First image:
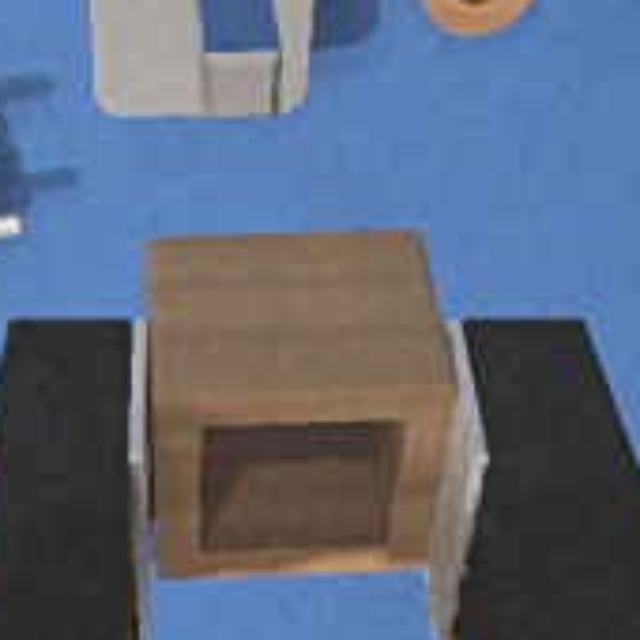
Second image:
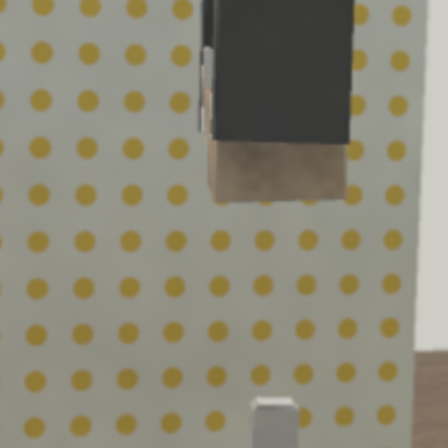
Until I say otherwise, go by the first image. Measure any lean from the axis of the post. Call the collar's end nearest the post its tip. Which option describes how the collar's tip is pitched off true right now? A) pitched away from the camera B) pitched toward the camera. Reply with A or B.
B

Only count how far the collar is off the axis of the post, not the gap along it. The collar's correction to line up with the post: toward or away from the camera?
Toward

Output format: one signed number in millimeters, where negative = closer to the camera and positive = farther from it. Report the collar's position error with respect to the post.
1
